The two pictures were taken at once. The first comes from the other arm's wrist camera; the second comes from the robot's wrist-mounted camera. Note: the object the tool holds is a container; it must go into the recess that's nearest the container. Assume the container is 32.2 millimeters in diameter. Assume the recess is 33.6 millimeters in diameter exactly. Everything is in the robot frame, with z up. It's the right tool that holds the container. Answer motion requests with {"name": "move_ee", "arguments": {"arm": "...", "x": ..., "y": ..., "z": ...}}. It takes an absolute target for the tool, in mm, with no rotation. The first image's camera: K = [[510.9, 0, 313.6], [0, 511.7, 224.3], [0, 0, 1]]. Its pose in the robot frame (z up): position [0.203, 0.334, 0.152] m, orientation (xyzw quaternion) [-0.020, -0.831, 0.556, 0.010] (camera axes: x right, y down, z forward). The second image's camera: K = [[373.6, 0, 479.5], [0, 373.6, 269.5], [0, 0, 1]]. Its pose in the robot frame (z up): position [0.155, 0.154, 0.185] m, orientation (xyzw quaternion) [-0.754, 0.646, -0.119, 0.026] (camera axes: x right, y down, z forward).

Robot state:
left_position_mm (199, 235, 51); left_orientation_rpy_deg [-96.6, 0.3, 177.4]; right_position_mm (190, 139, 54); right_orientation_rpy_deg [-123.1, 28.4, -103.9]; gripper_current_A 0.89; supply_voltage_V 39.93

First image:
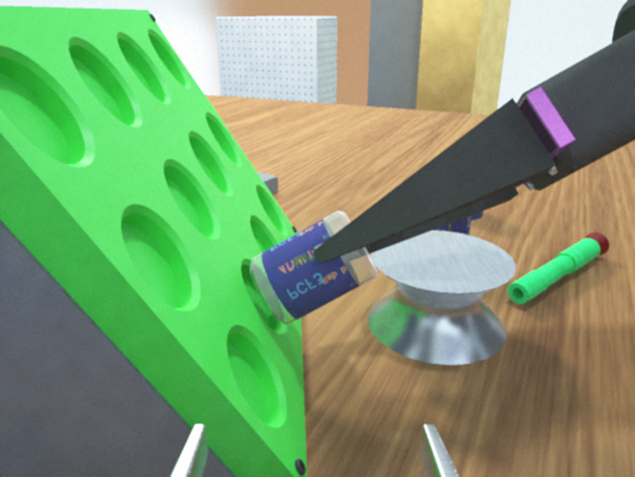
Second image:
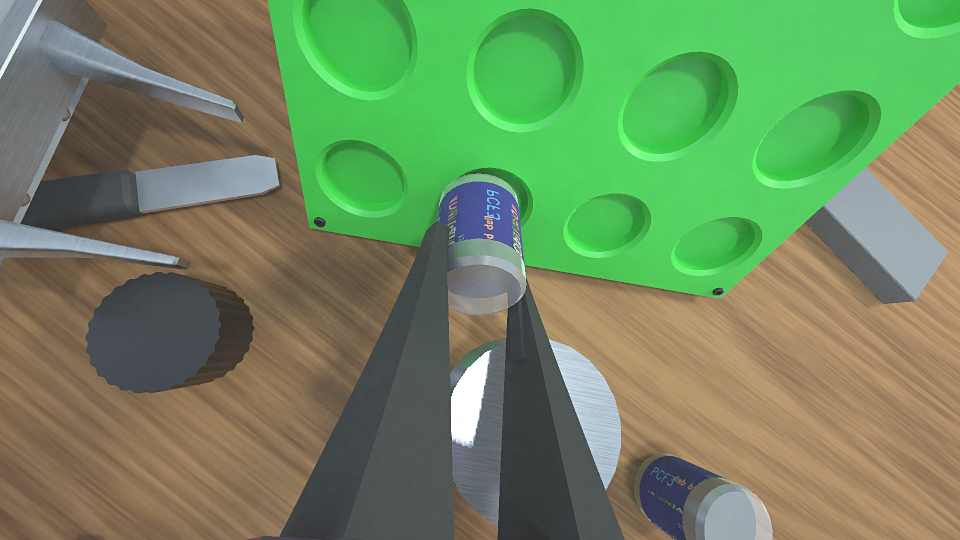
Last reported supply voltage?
39.93 V
